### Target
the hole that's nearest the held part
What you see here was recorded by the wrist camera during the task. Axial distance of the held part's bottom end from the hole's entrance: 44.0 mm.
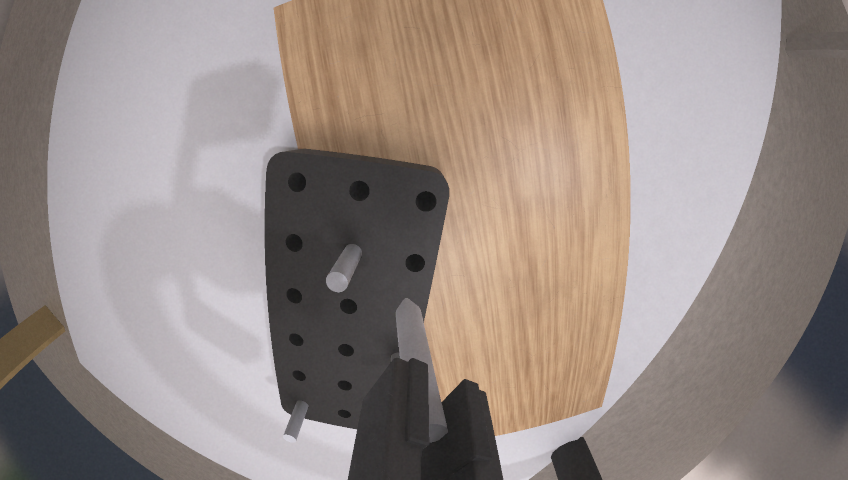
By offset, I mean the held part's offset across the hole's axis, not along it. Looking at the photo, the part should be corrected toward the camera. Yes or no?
No
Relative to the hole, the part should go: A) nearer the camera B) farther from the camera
B
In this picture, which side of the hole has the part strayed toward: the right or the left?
It has strayed toward the left.
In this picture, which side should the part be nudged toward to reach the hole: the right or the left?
It should be nudged toward the right.
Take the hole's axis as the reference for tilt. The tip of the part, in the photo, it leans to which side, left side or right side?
left
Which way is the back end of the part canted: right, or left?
It's canted right.
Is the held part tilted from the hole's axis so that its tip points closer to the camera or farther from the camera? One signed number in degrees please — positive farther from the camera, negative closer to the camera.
-4
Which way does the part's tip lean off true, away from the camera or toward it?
Toward
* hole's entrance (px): (415, 263)
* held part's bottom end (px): (406, 300)
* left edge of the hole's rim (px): (405, 262)
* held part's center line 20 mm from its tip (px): (410, 329)
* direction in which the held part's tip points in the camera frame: [-0.14, -0.40, 0.91]
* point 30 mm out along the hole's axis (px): (414, 288)
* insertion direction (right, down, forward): [-0.01, -0.33, 0.94]
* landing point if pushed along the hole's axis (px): (409, 261)
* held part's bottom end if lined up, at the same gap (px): (413, 302)
